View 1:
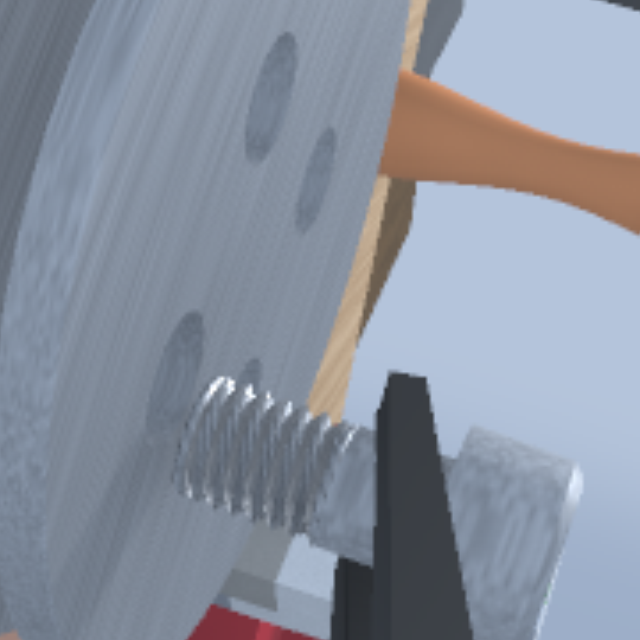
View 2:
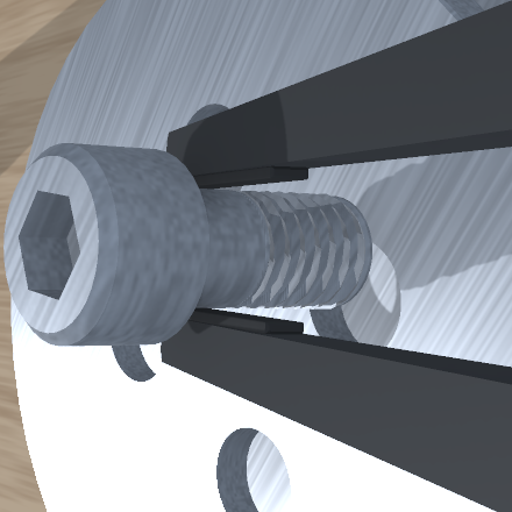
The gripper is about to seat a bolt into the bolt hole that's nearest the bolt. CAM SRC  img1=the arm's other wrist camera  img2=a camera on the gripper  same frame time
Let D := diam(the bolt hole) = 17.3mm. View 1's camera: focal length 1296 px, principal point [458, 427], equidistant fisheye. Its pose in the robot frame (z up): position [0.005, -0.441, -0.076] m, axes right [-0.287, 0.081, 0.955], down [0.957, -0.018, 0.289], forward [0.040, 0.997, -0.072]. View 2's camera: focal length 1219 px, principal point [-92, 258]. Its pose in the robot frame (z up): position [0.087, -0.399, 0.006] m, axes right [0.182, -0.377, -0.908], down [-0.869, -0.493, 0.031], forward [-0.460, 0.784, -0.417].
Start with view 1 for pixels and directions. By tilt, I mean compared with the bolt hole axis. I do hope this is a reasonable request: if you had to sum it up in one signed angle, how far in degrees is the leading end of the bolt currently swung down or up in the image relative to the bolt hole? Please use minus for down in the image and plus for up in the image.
+3°

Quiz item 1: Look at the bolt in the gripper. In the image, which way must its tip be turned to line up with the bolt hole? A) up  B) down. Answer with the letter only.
B

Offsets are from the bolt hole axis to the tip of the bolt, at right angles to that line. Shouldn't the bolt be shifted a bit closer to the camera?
Yes

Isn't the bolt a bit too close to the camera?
No

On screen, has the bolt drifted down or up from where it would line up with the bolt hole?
Down

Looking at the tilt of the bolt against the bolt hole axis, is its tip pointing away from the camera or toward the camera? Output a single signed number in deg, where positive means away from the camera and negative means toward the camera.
-1

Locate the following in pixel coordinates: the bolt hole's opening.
[175, 379]

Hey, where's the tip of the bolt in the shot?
[197, 434]

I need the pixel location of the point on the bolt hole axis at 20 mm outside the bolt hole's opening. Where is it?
[332, 428]

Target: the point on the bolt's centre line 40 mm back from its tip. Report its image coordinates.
[507, 546]

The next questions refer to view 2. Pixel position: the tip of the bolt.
[331, 251]

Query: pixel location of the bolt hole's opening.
[352, 298]

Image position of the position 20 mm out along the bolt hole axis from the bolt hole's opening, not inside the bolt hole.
[238, 305]

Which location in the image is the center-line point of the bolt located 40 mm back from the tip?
[87, 245]

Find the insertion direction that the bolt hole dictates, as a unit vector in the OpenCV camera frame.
[0.91, -0.03, 0.42]

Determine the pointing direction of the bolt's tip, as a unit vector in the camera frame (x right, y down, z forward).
[0.90, 0.02, 0.43]

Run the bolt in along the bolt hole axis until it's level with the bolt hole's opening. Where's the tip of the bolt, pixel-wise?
[351, 251]

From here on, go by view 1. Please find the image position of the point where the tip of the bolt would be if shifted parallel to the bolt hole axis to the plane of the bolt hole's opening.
[170, 425]
